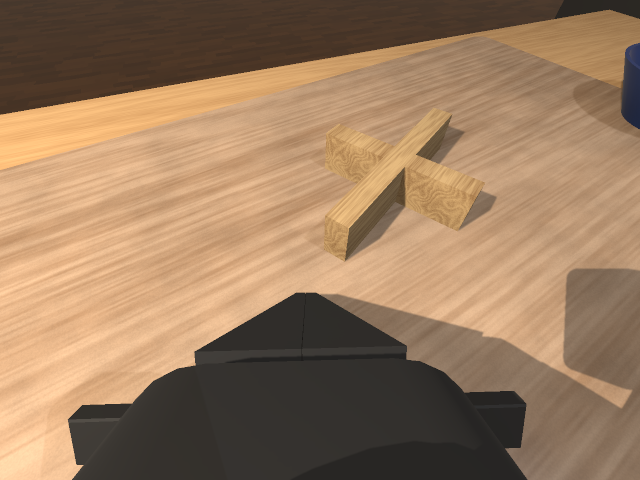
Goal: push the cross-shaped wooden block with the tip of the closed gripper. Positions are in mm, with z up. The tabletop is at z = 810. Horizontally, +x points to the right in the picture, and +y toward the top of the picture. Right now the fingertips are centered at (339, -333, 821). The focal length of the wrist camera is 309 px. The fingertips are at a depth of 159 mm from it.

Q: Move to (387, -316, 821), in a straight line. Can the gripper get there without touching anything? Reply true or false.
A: true

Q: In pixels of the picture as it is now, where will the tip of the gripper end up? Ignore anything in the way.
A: (393, 277)
